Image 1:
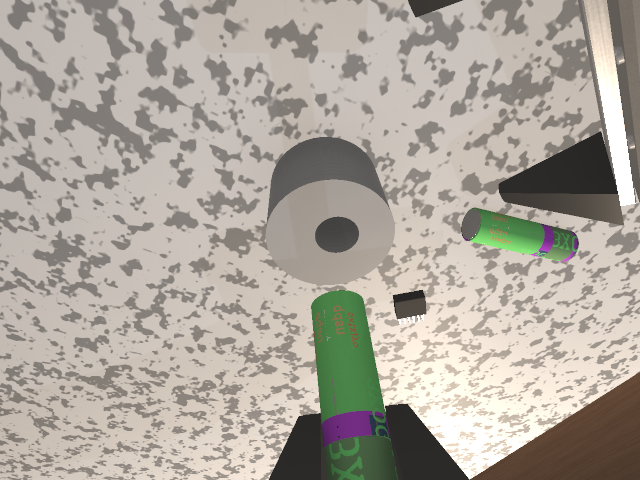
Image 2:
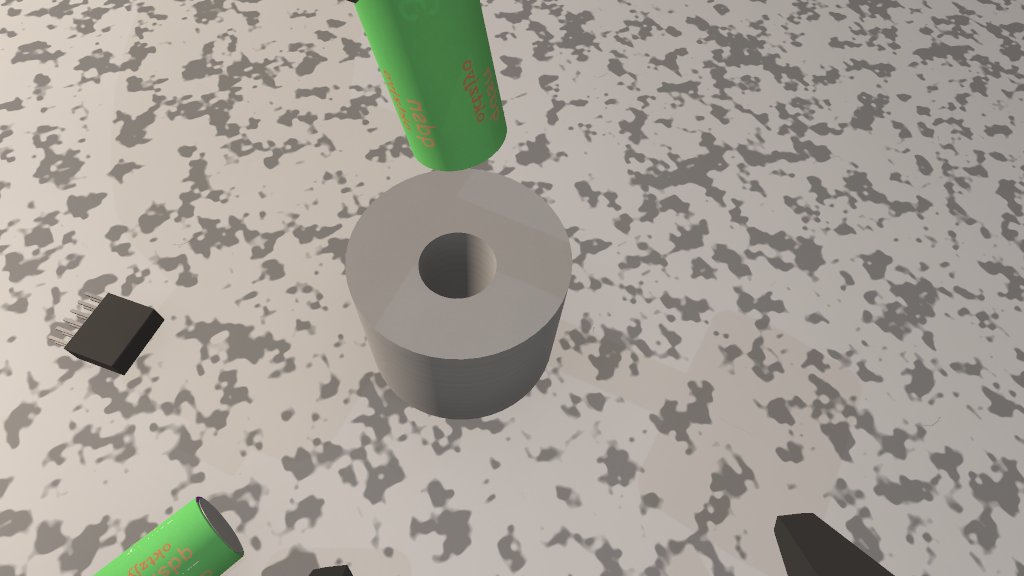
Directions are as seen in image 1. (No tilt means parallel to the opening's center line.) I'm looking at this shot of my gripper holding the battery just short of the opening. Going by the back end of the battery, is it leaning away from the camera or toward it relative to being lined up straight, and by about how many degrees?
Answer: Away from the camera, 13°

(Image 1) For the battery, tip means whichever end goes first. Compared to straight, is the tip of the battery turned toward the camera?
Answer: Yes

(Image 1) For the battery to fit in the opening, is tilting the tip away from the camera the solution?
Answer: Yes

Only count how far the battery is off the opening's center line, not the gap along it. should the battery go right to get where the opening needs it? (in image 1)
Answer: yes

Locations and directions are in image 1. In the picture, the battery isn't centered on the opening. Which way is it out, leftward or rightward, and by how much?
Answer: Leftward, 3.8 mm
